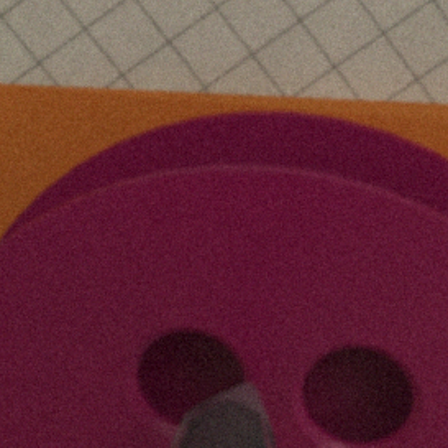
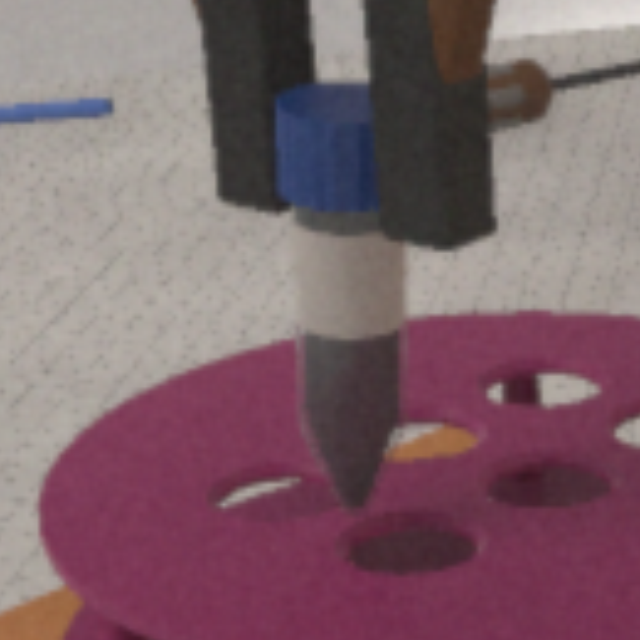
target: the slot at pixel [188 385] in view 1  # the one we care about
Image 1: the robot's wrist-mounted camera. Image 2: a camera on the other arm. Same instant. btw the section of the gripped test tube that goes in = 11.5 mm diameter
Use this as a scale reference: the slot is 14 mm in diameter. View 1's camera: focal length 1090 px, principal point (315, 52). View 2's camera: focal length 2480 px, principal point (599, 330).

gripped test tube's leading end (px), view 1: (247, 392)
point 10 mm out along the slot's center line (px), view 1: (171, 433)
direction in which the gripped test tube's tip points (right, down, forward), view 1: [0.17, -0.26, 0.95]
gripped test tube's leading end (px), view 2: (354, 509)
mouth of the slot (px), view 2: (411, 541)
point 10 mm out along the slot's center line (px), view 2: (405, 454)
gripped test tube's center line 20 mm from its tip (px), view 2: (351, 338)
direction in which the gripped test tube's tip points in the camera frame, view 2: [-0.02, 0.92, 0.39]
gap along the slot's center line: 2 mm
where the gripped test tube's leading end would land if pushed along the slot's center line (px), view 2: (355, 525)
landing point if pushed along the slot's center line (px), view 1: (249, 384)
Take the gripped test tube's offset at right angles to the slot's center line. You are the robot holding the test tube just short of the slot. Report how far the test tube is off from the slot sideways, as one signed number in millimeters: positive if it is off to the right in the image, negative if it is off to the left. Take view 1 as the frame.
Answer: +7 mm
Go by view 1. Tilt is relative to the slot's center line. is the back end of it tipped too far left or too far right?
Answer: left
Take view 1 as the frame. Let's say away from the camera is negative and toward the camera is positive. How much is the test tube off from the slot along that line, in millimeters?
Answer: +3 mm
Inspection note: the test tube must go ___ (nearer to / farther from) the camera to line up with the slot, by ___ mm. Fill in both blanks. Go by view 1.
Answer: Farther from, 3 mm
